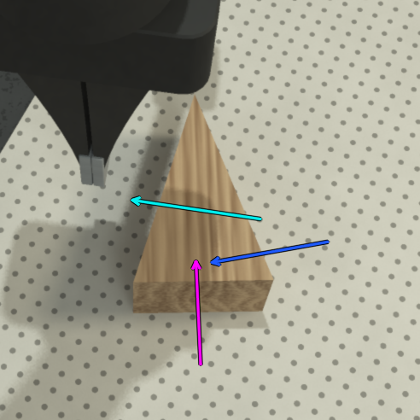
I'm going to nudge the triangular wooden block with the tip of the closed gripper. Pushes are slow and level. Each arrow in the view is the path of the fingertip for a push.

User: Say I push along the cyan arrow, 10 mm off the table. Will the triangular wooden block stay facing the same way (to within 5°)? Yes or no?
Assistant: No
